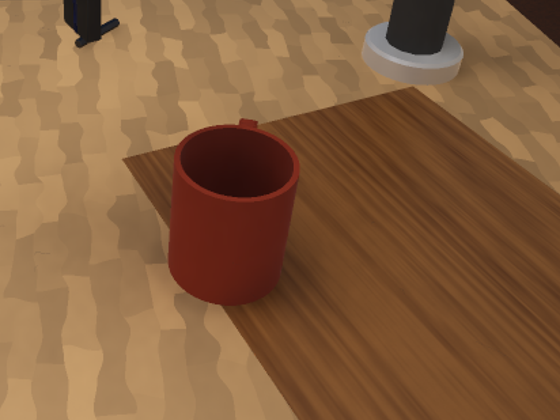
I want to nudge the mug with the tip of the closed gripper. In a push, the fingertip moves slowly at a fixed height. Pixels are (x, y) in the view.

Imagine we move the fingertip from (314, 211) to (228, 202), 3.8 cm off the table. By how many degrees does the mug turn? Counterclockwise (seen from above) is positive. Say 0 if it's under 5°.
29
